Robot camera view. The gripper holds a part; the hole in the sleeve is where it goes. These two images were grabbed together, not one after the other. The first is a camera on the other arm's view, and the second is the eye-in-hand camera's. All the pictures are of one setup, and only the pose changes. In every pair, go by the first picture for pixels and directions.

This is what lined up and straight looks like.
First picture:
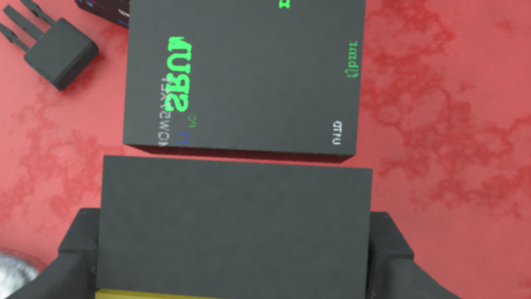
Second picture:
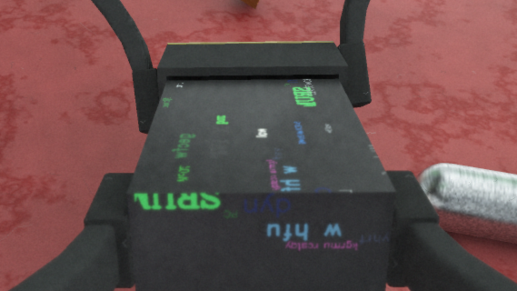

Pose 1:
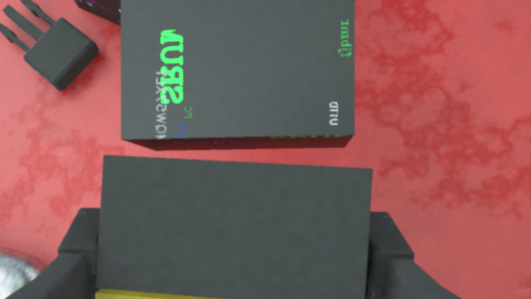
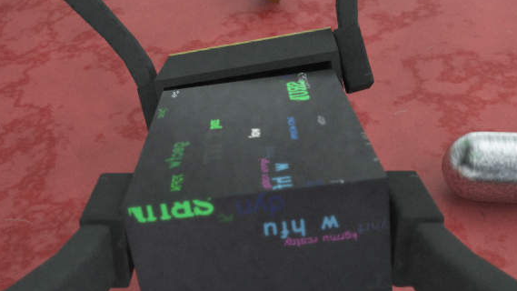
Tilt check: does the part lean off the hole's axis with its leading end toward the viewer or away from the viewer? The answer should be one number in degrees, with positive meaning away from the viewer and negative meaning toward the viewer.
0
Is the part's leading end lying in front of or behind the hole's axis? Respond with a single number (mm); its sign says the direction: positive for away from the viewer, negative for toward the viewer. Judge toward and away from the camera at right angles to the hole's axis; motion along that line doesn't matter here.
-0.2
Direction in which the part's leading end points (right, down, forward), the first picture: [0.00, 1.00, 0.00]
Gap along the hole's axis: 4.6 mm

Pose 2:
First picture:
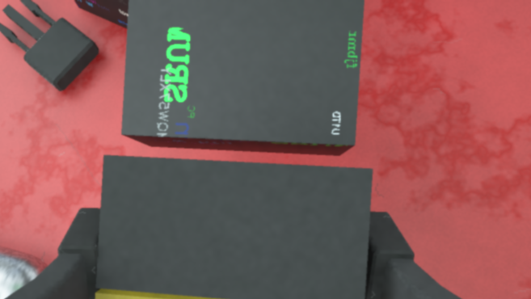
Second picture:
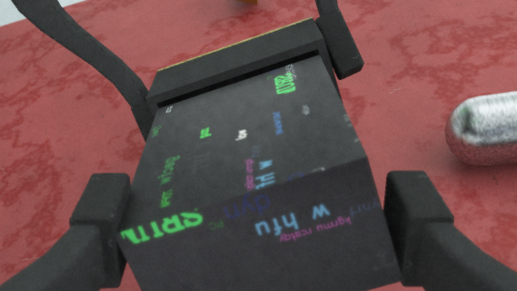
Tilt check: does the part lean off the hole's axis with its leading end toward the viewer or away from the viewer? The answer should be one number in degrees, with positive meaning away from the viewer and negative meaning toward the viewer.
0
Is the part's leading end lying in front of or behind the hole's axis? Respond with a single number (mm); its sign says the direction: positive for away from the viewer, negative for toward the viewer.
-0.1
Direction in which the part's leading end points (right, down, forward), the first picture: [-0.06, 1.00, 0.02]
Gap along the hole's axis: 4.1 mm

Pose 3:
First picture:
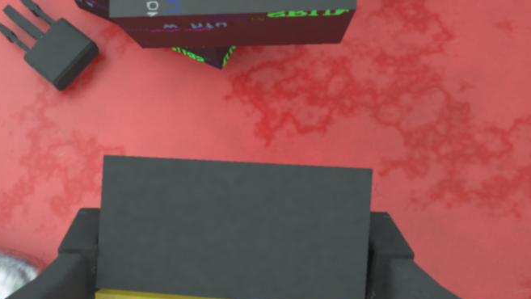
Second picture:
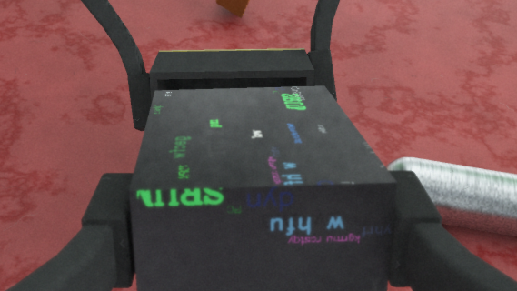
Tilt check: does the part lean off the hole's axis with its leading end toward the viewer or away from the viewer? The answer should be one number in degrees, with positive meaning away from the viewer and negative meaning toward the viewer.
+2
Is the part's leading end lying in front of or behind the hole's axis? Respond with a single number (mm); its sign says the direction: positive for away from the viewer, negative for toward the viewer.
-5.1
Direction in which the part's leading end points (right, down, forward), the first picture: [-0.01, 1.00, 0.05]
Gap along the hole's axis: 26.2 mm
